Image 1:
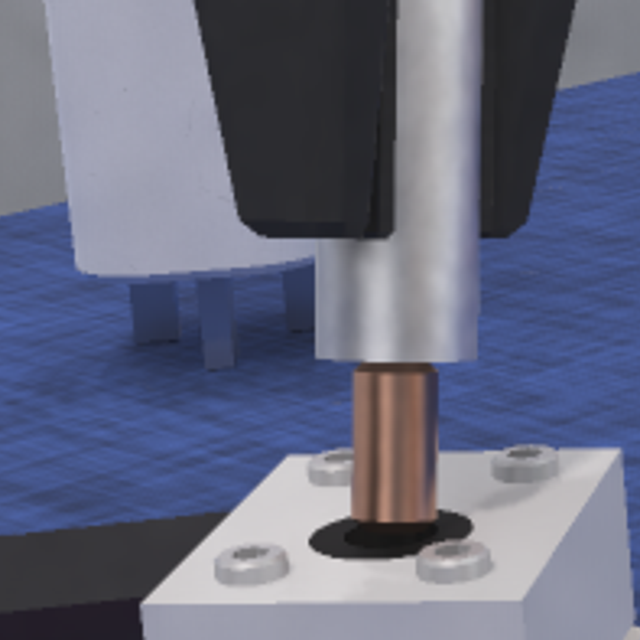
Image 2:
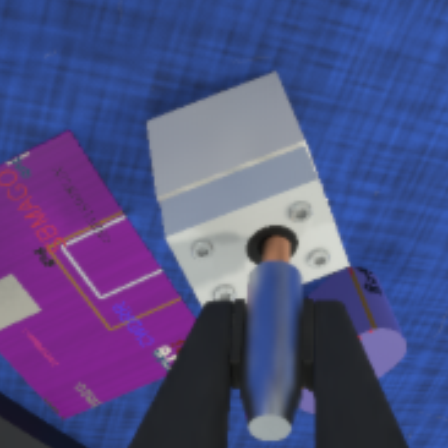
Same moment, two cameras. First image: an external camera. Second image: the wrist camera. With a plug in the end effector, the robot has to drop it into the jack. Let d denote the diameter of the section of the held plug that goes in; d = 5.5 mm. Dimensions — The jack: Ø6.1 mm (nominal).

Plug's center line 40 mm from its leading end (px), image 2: (270, 397)
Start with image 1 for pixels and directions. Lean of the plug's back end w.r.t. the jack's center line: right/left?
Right
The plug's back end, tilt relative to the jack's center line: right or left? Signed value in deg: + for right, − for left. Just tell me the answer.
+6
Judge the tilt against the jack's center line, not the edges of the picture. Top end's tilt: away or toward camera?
away
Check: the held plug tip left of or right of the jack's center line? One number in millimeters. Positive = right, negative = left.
+0.2
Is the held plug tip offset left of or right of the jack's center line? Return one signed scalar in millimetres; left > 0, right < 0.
-0.2
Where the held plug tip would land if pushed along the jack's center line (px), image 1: (394, 539)
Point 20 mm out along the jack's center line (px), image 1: (361, 229)
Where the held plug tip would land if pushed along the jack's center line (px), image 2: (276, 242)
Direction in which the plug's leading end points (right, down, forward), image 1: [-0.02, 1.00, 0.03]
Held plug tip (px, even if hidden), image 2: (277, 244)
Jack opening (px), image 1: (391, 534)
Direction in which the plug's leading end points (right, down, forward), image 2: [-0.03, -0.61, 0.80]
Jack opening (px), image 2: (272, 246)
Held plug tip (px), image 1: (393, 530)
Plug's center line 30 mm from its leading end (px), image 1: (400, 58)
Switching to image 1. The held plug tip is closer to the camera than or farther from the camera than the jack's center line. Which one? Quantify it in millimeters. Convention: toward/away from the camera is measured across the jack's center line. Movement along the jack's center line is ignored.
Closer, 1.2 mm
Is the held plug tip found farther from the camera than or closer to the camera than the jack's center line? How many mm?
Closer, 1.2 mm
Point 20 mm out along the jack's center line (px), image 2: (292, 313)
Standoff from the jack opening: 0.6 mm
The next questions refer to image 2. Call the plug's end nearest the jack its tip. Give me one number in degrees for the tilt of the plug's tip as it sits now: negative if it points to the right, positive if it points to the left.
-13°
